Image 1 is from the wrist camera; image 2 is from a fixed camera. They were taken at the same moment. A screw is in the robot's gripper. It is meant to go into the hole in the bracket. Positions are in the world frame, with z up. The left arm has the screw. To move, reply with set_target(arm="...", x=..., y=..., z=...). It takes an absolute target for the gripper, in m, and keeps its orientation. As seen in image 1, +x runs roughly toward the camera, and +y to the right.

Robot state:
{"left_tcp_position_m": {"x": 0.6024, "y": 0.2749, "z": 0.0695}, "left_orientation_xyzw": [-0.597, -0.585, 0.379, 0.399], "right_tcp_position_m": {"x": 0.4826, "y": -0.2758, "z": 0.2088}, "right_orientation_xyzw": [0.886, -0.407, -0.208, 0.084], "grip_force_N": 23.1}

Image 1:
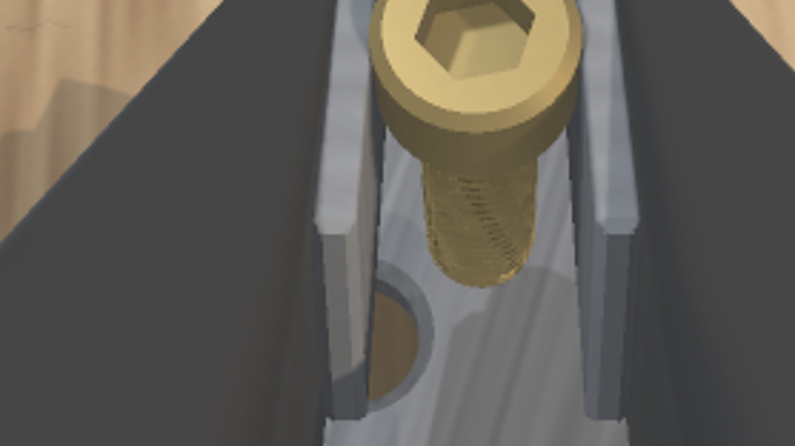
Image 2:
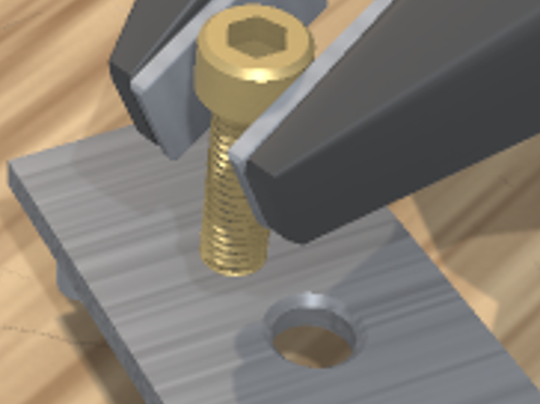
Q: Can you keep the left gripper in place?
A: set_target(arm="left", x=0.6024, y=0.2749, z=0.0695)

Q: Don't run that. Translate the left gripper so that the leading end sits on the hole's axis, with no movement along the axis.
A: set_target(arm="left", x=0.6055, y=0.2677, z=0.0695)

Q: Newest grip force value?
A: 23.1 N
